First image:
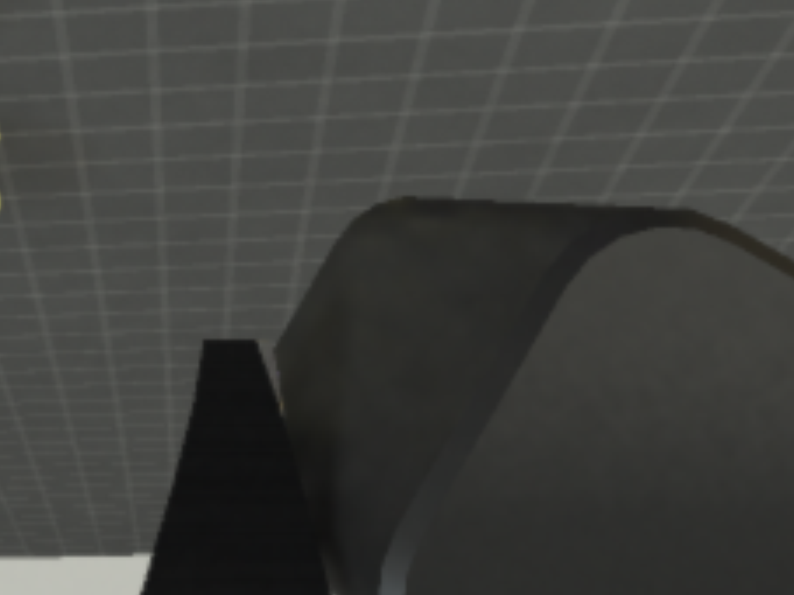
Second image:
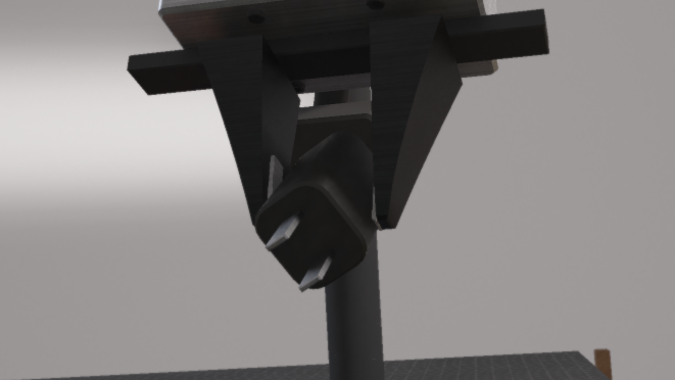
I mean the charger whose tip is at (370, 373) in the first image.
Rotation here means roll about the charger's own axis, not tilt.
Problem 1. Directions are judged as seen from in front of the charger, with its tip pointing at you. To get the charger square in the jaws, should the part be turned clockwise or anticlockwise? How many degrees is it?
30 deg clockwise

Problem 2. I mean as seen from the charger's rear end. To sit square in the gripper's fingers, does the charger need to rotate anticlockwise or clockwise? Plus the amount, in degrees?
30 deg anticlockwise

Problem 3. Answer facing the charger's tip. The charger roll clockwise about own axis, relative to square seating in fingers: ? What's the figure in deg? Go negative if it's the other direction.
-30

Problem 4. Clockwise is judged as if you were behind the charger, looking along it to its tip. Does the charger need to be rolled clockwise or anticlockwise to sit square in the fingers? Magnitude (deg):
30 deg anticlockwise

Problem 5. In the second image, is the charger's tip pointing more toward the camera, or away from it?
toward
